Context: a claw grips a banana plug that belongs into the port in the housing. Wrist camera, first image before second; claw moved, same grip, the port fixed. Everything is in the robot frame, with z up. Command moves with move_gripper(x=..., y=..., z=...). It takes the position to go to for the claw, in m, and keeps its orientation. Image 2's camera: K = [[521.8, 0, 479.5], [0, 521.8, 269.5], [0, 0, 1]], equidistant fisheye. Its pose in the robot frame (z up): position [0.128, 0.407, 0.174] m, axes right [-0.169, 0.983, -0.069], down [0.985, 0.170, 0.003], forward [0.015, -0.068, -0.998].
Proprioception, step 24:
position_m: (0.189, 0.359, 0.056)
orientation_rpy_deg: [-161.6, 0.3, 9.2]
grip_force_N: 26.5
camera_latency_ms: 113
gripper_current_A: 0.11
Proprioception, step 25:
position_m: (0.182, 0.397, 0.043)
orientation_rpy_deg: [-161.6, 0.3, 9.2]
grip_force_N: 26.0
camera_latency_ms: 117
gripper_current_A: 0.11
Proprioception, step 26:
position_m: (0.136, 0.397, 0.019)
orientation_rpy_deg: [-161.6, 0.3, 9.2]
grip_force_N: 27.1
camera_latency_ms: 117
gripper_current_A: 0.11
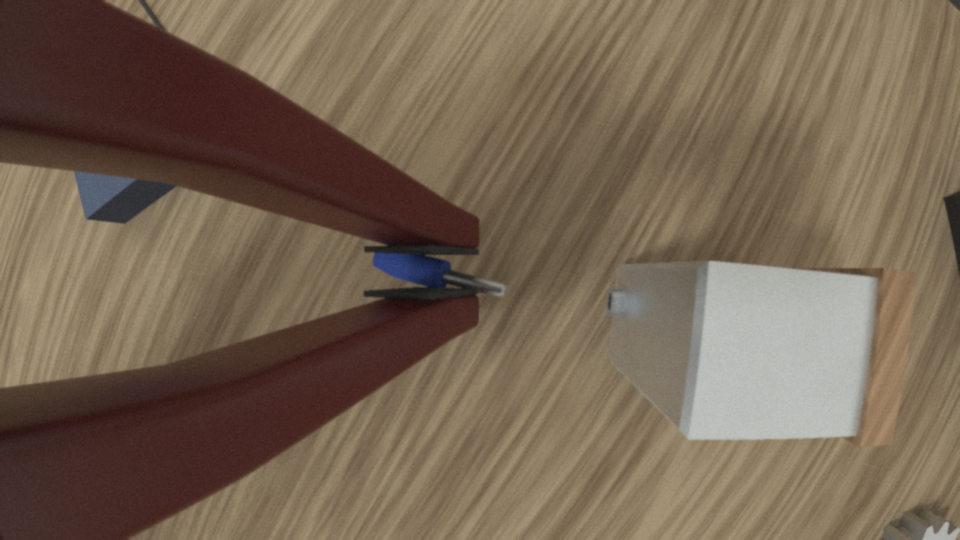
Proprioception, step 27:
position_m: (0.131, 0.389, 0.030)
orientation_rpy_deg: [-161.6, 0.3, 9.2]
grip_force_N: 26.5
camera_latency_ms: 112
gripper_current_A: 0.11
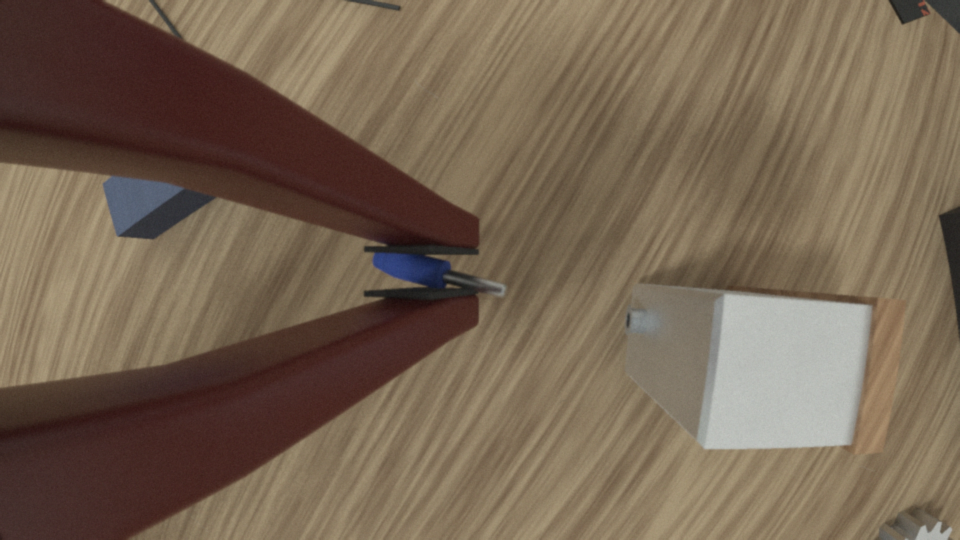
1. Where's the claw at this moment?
(0.131, 0.389, 0.030)

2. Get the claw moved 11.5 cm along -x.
move_gripper(x=0.016, y=0.389, z=0.030)

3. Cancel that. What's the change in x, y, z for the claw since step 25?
(-0.051, -0.008, -0.013)
